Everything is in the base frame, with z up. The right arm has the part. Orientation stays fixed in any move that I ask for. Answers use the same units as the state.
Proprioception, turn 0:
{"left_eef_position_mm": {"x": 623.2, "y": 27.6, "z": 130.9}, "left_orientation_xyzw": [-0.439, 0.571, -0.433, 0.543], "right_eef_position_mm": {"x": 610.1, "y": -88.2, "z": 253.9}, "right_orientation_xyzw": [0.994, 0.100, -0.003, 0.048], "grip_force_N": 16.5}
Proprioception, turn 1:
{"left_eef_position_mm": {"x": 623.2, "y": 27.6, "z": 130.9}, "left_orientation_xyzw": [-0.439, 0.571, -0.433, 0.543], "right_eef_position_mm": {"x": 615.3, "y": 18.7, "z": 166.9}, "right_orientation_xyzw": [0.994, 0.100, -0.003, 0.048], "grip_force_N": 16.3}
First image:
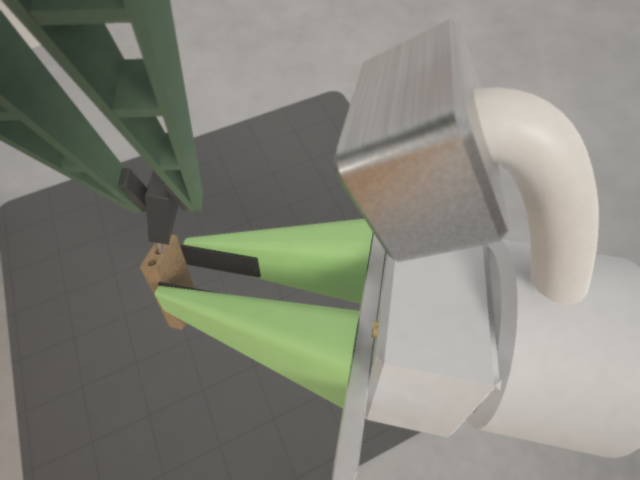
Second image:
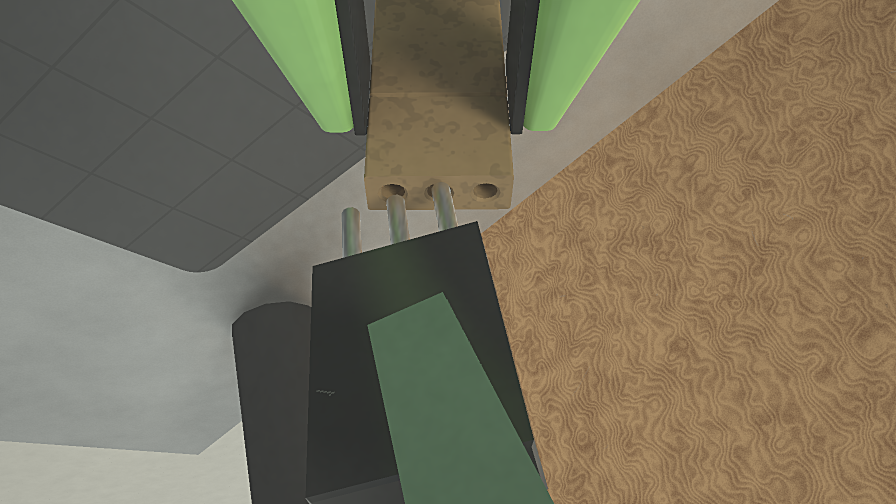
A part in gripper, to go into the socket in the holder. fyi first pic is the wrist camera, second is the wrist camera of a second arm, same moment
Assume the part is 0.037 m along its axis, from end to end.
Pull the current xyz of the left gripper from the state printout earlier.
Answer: {"x": 623.2, "y": 27.6, "z": 130.9}
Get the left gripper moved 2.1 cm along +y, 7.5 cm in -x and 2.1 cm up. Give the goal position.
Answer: {"x": 548.2, "y": 48.6, "z": 151.9}
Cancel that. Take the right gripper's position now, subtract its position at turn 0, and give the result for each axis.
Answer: {"x": 5.2, "y": 106.9, "z": -87.0}
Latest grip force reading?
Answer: 16.3 N
